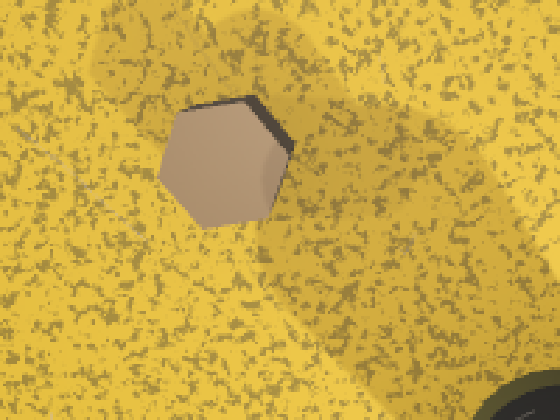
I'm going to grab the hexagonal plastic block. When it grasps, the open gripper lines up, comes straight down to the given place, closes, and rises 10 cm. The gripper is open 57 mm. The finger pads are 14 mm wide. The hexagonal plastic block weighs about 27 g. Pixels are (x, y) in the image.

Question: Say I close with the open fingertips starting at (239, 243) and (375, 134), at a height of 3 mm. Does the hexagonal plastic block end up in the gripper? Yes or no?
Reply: No
